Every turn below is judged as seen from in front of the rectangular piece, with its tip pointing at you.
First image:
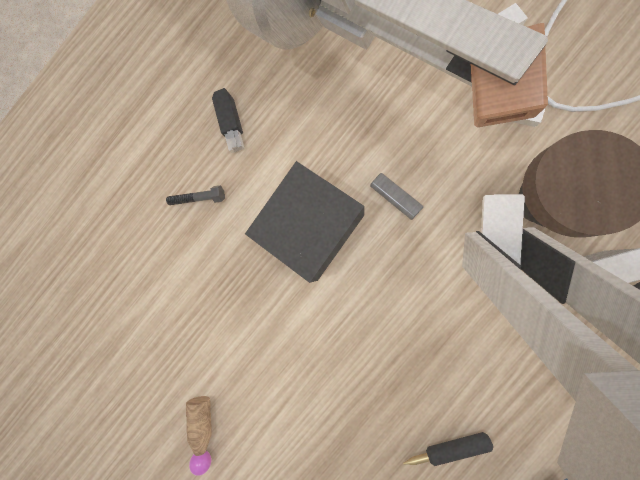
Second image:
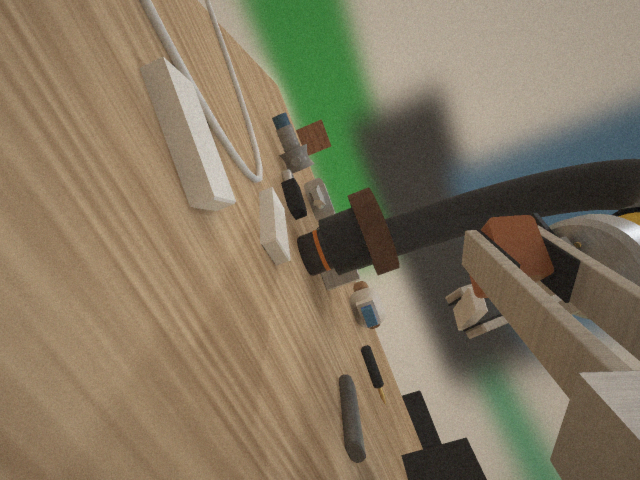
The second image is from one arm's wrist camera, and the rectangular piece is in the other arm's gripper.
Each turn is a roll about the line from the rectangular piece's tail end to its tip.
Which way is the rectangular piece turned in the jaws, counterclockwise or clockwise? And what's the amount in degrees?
clockwise, 19°
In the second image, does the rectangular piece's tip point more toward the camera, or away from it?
toward
